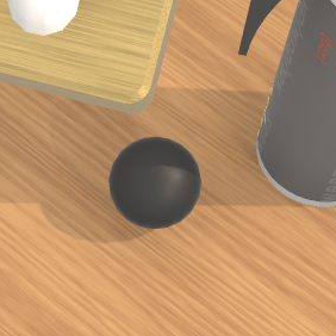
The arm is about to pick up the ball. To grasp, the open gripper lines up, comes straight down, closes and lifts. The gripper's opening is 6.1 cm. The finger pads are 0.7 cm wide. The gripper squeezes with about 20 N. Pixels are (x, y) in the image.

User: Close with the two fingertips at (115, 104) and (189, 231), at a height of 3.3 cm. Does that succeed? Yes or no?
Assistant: No
